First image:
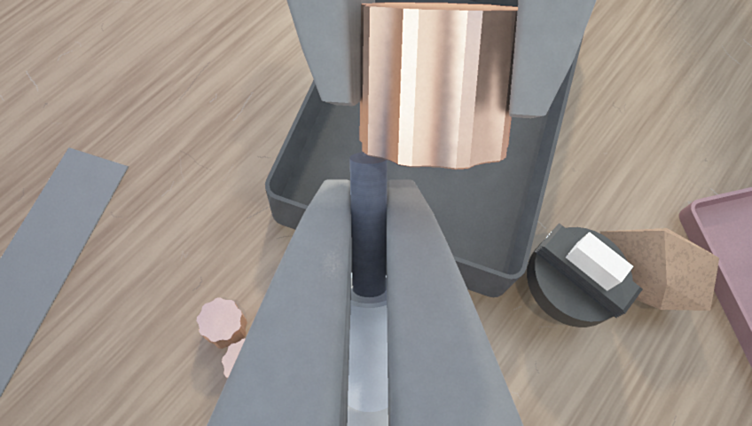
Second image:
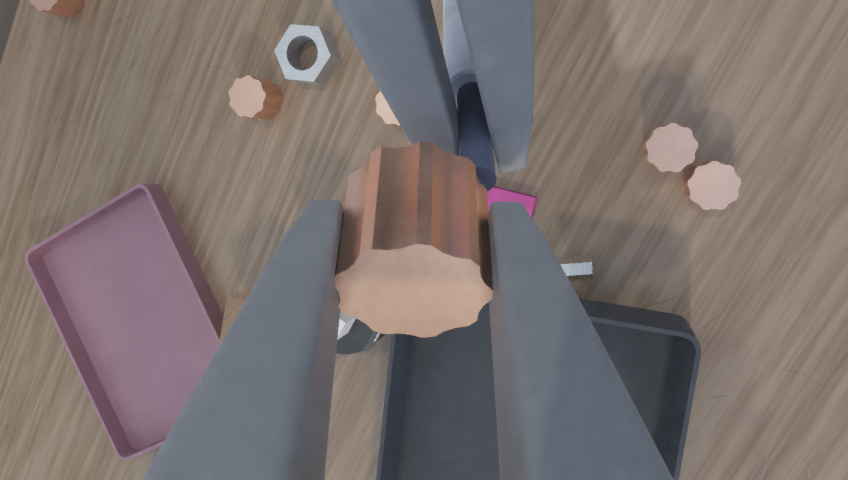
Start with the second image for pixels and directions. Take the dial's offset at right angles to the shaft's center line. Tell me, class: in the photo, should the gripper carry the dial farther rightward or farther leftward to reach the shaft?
It should carry it farther rightward.

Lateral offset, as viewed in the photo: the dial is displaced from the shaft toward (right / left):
Left

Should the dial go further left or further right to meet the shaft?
right

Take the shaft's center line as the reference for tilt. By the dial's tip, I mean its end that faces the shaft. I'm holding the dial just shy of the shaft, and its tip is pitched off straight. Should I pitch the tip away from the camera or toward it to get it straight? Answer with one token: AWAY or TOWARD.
AWAY
